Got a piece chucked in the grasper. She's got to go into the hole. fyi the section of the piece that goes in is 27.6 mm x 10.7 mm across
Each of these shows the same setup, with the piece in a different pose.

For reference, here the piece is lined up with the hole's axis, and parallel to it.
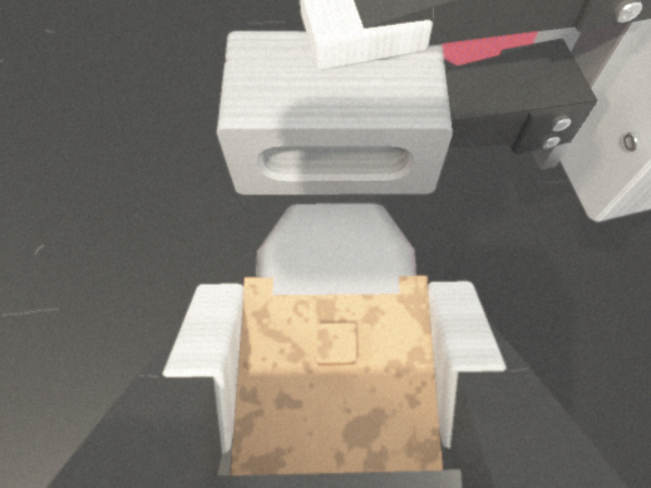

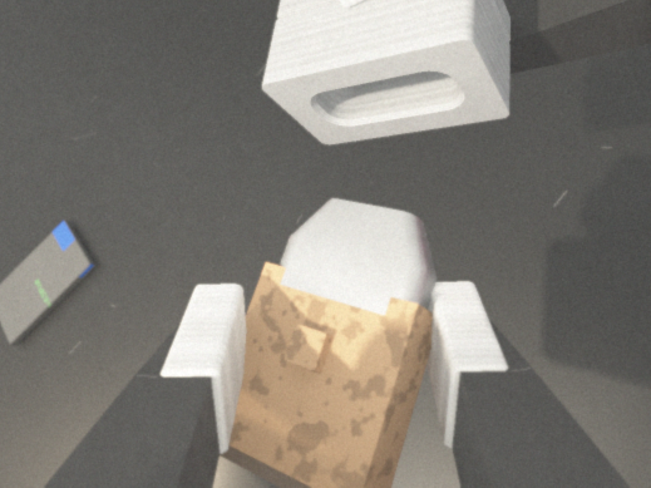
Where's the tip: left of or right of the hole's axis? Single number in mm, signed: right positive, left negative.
1

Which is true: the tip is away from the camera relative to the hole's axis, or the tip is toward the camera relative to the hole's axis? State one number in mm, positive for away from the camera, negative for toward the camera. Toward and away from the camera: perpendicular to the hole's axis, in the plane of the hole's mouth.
2

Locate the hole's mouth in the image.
(384, 101)
